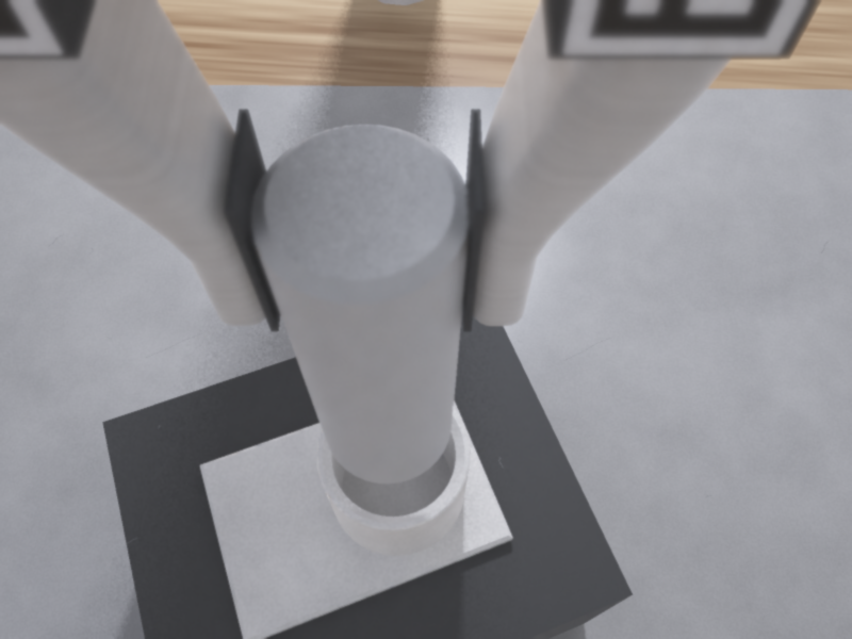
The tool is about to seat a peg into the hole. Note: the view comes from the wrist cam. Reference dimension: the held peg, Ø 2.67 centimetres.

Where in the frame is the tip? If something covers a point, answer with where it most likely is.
[388, 424]
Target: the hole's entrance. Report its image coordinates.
[393, 451]
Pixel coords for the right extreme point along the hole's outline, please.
[455, 443]
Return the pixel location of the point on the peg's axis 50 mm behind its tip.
[374, 313]
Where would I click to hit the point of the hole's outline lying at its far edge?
[386, 393]
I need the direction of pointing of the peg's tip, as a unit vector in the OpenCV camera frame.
[0.00, 0.46, 0.89]
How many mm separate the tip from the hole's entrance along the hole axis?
20.3 mm
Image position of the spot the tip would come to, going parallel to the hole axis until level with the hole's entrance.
[392, 453]
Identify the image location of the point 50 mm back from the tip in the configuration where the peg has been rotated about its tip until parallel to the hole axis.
[374, 312]
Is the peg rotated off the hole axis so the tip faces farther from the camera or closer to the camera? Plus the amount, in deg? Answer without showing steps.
0°
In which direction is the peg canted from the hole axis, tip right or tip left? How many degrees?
0°
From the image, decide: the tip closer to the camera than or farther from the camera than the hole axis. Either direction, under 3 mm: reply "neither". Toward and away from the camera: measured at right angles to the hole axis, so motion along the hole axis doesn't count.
neither
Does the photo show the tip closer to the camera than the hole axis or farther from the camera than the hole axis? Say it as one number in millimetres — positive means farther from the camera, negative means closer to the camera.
-0.5
